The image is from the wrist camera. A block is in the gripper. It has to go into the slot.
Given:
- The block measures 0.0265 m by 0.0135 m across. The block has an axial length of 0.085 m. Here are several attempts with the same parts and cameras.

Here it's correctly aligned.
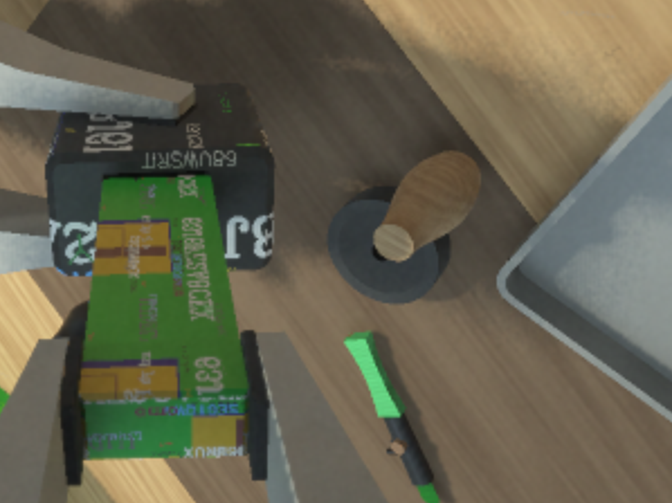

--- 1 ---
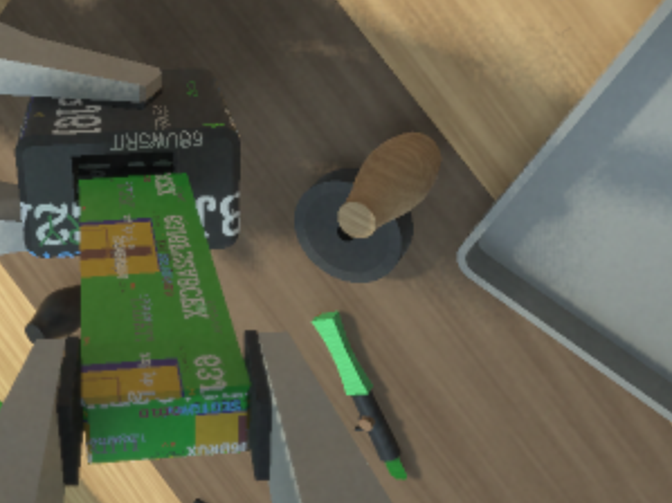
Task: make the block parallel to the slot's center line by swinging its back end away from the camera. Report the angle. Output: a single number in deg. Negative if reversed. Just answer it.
0
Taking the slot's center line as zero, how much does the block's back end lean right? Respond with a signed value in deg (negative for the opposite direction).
+2
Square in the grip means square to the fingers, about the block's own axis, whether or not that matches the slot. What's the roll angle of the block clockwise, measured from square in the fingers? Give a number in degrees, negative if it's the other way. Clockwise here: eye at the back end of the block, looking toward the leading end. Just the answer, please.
0
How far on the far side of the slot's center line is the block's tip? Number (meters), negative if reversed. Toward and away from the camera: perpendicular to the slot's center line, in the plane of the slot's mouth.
+0.002
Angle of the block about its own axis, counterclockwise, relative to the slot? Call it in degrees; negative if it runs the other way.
0

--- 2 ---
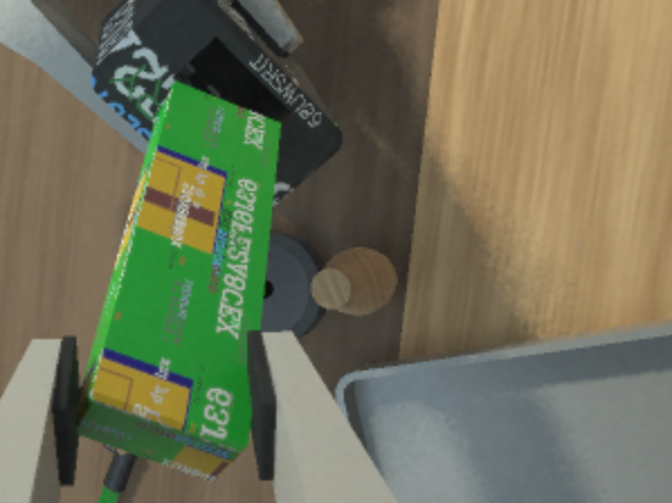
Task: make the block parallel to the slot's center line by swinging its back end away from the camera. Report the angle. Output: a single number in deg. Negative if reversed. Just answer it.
-15
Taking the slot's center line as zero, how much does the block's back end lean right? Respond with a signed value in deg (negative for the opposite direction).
-15
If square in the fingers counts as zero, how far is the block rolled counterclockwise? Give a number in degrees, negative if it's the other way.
-21
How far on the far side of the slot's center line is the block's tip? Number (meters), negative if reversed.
+0.003
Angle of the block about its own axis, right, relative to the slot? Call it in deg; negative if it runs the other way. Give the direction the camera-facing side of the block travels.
-24

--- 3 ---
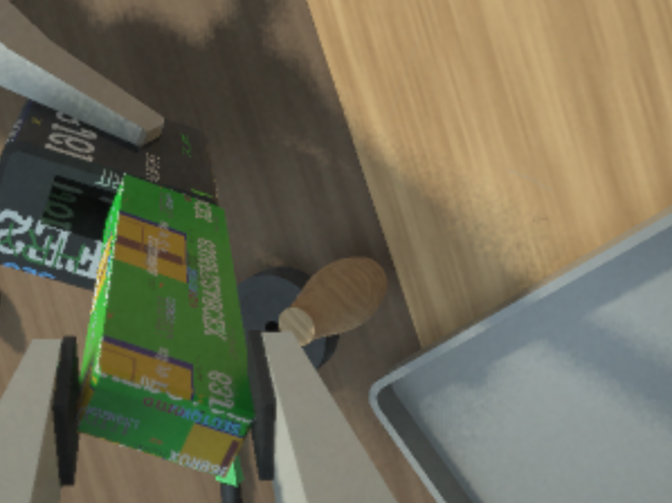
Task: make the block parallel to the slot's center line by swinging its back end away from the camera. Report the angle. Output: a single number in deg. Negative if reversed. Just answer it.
+2
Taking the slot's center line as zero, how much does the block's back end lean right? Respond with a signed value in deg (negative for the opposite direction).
-1
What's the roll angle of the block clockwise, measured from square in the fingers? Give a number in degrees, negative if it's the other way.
+22
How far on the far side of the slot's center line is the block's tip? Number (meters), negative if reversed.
-0.002
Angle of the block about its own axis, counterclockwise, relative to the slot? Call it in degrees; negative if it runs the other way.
-2

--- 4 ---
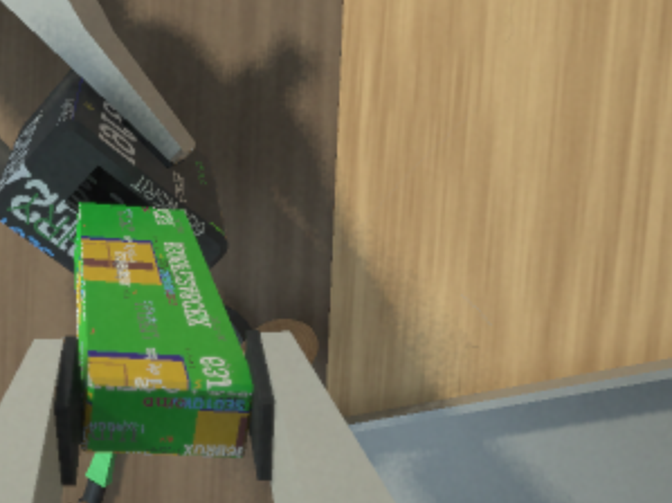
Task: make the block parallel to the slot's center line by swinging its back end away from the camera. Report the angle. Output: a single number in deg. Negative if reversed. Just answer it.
+7
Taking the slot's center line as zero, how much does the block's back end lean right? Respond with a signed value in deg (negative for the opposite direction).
+5
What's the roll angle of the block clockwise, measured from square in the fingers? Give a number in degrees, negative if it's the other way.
+9
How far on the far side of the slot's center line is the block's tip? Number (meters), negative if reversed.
0.000
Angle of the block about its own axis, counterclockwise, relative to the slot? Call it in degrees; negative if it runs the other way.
+34

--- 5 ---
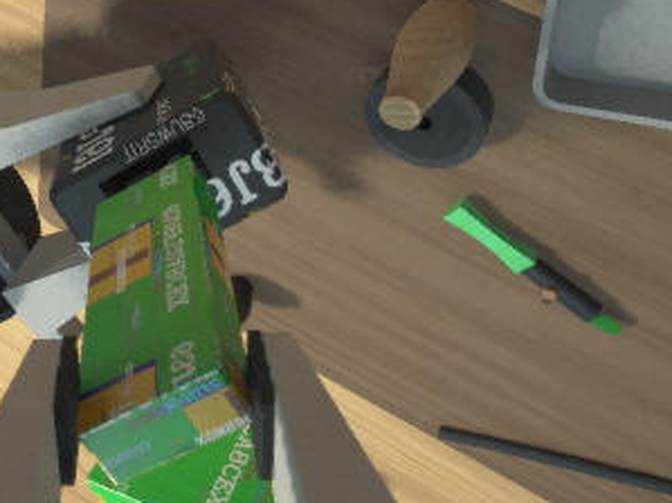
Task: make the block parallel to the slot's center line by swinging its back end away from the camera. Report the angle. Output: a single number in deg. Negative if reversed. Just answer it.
0
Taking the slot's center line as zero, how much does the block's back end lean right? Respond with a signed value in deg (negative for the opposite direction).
0
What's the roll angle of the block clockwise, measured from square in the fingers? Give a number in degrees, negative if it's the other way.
-29
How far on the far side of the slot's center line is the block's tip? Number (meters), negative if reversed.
0.000
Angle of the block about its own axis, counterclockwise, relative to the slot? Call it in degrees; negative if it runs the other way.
0

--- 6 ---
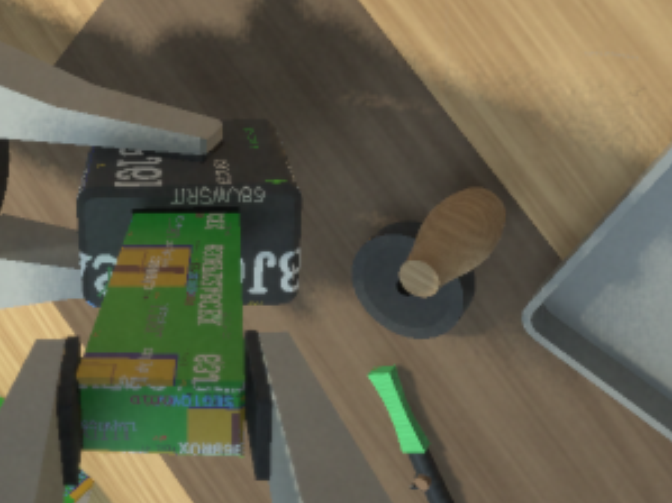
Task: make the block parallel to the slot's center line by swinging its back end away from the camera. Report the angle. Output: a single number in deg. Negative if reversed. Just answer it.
+6
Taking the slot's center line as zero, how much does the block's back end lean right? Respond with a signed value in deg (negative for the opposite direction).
-4
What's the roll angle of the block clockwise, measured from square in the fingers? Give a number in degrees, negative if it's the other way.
0
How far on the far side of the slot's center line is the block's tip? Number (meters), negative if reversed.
0.000
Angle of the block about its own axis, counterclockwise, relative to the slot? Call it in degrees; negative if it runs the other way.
0

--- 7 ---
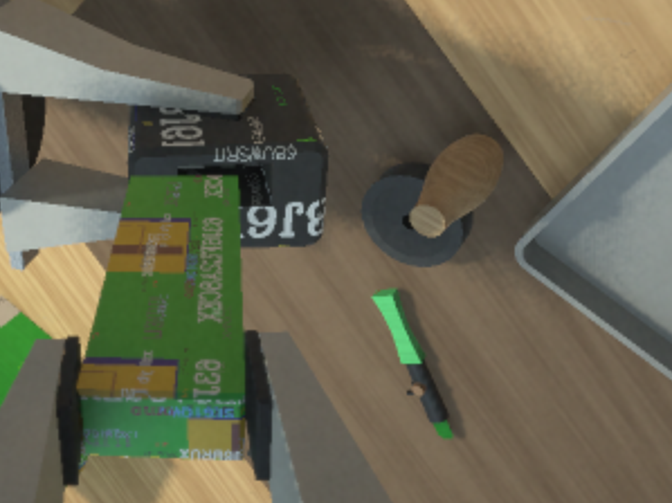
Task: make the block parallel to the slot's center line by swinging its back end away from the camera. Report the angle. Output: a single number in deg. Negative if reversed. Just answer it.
+5
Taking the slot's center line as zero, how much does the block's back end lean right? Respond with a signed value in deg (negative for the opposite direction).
-4
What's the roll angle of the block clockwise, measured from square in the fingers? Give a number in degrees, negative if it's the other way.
0
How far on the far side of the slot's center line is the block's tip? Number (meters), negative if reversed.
-0.015
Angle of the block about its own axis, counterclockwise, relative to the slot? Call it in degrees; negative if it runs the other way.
0
